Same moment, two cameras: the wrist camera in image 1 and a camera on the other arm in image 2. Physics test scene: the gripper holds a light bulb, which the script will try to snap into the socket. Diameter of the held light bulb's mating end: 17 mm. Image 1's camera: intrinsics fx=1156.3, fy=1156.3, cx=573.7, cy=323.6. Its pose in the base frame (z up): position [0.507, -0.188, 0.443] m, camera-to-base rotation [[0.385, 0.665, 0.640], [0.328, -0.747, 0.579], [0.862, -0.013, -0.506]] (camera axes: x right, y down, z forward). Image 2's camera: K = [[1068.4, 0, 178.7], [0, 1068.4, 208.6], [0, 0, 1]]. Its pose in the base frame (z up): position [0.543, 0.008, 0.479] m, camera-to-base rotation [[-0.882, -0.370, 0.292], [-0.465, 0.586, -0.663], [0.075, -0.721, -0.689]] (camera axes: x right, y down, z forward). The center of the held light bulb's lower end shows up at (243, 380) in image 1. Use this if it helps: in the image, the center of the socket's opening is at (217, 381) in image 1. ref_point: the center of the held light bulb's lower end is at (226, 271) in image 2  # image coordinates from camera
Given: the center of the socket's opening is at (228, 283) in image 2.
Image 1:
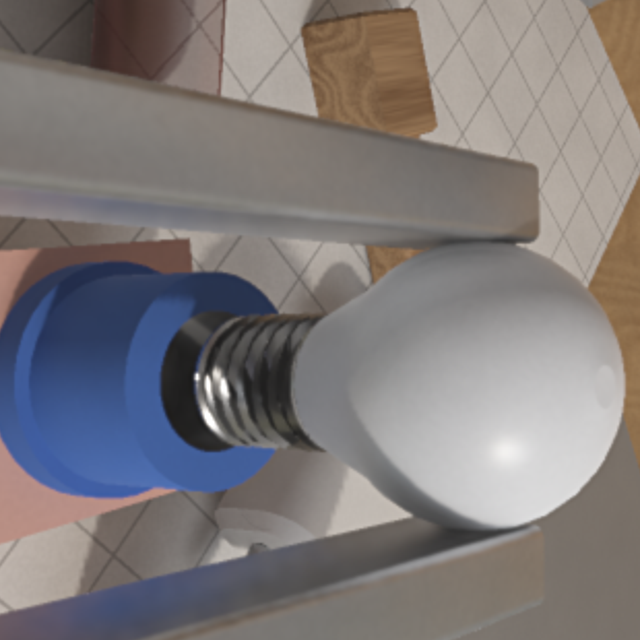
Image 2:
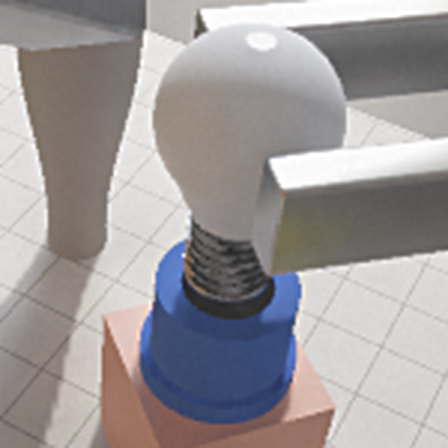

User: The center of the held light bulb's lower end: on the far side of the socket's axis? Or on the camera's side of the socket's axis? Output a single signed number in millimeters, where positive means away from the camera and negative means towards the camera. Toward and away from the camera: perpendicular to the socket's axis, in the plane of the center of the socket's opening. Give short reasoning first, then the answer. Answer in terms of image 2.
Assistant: Image 2: leading end at (226, 271), socket at (228, 283)
Image 1: leading end at (243, 380), socket at (217, 381)
Let g be the gap along the axis, d the offset away from image 2's camera, and s the offset to the right in image 2
s ≈ -0.8 mm
In image 2 it looks 2.1 mm out along the axis: 0.68 g + 0.73 d = 2.1
In image 1 it looks 3.1 mm out along the axis: 0.68 g - 0.24 d - 0.7 s = 3.1
Solving: g = 3.6 mm, d = -0.5 mm
=> -0.5

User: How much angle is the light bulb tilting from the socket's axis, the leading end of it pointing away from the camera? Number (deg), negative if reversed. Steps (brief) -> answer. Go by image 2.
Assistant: If it were straight, the light bulb would be seen about 43° from end-on
It's seen about 43° from end-on
Its back end leans 43 - 43 = 0°
=> 0

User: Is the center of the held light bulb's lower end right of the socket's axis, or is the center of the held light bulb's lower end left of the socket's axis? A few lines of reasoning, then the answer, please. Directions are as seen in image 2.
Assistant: Leading end at (226, 271), socket at (228, 283)
Gap along the axis ≈ 3.6 mm
Pushed straight in, it lands at (224, 284)
Its miss has a component of 4.3 px left
Scale that way ≈ 5.25 px/mm
Offset = 4.3 / 5.25 = 0.8 mm
=> Left
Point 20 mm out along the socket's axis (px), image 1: (336, 383)
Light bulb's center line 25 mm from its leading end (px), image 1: (397, 383)
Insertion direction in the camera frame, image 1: [-0.86, 0.01, 0.51]
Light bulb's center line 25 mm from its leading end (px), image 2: (241, 172)
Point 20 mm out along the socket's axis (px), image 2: (240, 207)
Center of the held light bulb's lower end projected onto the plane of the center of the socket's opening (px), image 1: (222, 380)
